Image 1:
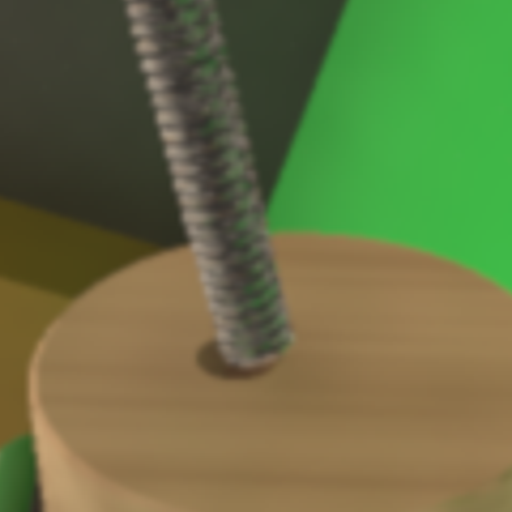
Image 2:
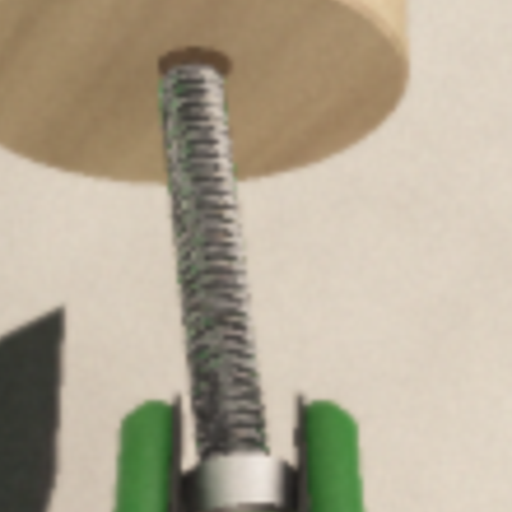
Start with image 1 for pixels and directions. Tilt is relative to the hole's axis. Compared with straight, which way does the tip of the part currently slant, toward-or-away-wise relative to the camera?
Toward the camera

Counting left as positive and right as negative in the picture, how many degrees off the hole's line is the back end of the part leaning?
11.8°

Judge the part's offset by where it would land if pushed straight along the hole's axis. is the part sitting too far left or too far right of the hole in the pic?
too far right

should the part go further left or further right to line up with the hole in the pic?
further left

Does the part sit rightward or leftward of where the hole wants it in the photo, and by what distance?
Rightward, 1.7 mm
